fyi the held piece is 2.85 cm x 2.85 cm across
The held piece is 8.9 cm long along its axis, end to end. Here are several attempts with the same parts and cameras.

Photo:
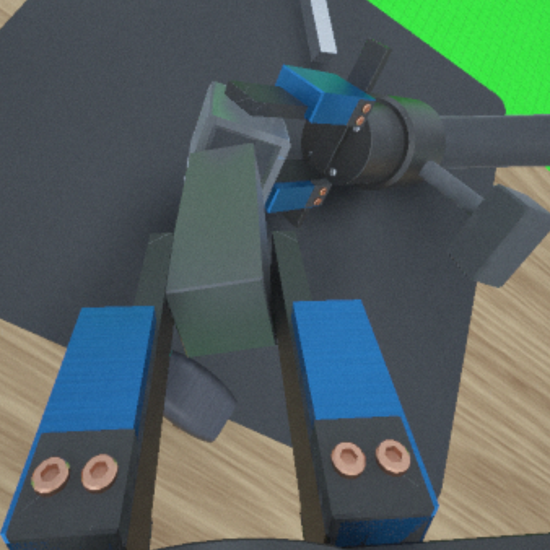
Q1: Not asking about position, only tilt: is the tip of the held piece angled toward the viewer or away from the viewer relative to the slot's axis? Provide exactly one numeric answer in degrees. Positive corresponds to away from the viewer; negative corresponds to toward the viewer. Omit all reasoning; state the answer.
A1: -1
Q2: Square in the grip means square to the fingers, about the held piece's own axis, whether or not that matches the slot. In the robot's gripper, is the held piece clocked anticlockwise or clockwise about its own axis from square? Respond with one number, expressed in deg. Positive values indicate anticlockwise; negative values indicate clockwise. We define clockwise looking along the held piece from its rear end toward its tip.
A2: 11
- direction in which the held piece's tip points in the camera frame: [-0.03, -0.52, 0.85]

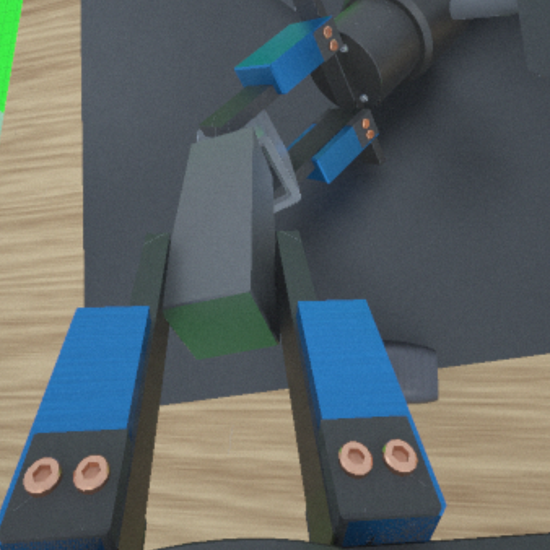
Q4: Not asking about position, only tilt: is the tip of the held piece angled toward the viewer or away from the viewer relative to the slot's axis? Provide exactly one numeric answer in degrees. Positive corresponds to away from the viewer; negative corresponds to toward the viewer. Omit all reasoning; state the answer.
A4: -8
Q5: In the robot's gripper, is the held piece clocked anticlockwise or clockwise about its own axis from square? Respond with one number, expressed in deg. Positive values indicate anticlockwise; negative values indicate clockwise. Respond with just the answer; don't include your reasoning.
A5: 20
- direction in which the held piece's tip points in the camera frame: [0.01, -0.63, 0.78]

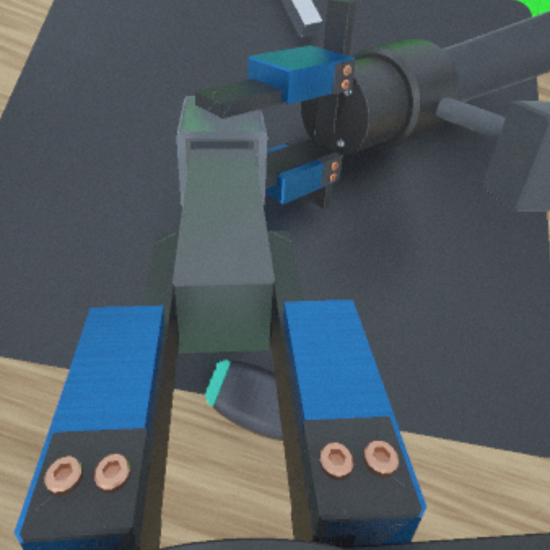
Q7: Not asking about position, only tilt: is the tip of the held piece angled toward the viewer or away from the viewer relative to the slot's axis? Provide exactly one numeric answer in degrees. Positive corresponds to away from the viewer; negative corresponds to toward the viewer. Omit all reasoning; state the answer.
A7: 0
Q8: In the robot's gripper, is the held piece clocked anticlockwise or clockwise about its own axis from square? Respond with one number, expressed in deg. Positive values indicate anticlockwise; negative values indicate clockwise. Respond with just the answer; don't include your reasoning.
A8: 0
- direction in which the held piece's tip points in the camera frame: [-0.07, -0.51, 0.86]
